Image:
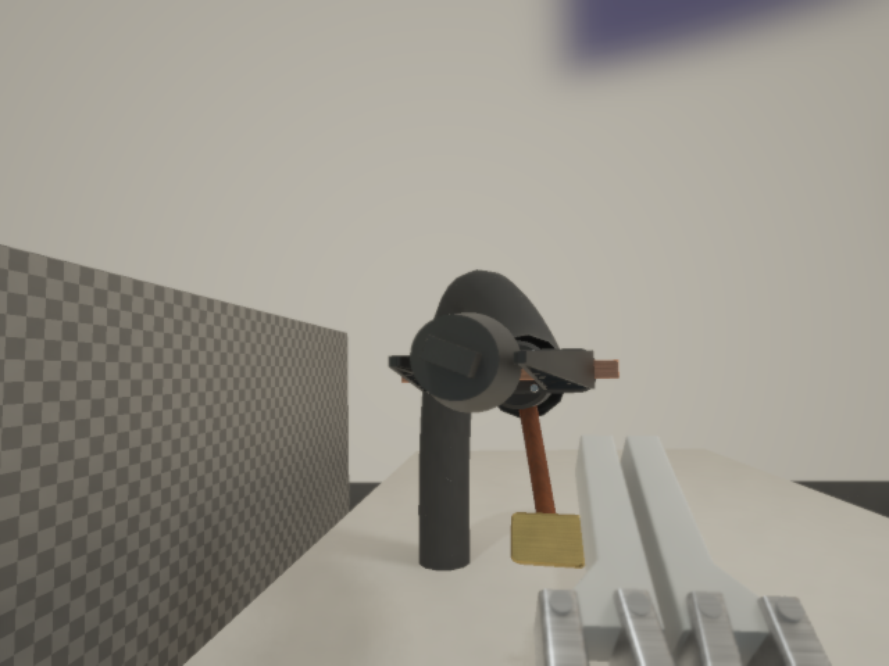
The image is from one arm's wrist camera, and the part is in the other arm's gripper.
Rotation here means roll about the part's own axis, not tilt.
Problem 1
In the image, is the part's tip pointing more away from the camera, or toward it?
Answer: toward

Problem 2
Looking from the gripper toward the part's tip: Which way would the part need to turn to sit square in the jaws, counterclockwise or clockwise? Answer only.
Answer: clockwise

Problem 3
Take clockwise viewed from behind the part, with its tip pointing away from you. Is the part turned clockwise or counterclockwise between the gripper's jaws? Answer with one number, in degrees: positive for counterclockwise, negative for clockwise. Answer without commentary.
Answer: 21

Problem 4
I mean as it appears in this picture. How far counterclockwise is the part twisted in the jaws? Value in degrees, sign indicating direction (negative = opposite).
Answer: -21
